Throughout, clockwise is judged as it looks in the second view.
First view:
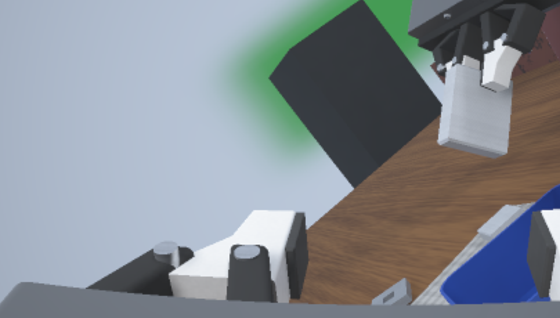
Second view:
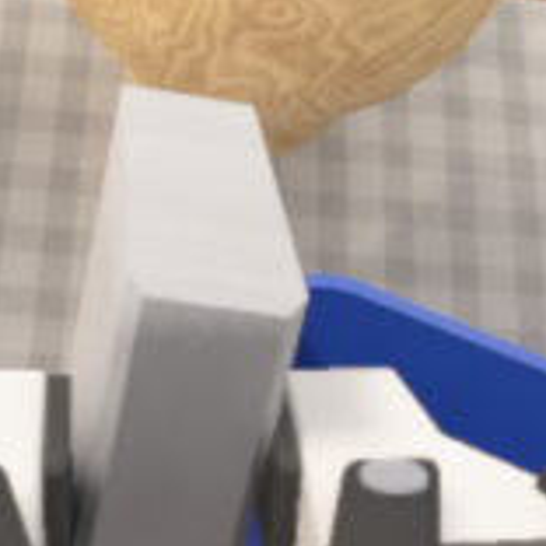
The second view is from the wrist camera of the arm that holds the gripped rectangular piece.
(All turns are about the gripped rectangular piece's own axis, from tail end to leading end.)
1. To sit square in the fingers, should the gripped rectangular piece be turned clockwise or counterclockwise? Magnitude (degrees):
9.8 degrees counterclockwise
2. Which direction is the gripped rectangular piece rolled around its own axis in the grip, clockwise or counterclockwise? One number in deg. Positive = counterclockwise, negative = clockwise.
-9.8
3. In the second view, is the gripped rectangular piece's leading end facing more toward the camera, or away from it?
Away
